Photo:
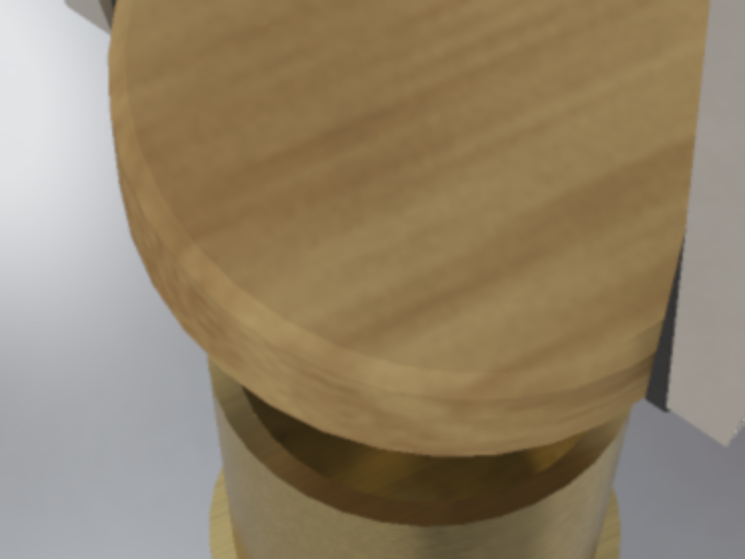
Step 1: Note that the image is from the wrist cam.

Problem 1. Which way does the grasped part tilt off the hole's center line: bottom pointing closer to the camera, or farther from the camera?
farther

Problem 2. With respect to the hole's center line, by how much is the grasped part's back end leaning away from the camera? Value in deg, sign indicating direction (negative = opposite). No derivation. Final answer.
-10

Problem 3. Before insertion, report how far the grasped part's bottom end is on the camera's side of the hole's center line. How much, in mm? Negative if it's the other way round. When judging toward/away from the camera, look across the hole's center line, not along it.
0

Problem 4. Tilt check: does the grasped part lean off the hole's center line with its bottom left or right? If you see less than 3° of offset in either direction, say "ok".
left

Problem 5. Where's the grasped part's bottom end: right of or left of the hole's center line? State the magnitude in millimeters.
left, 1 mm
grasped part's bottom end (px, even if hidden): (411, 297)
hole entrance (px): (425, 339)
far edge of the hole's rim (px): (431, 192)
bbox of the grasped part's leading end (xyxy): [258, 161, 561, 439]
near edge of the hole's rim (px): (418, 501)
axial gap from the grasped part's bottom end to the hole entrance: 5 mm
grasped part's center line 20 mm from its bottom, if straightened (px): (420, 65)
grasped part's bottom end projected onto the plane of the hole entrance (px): (410, 339)
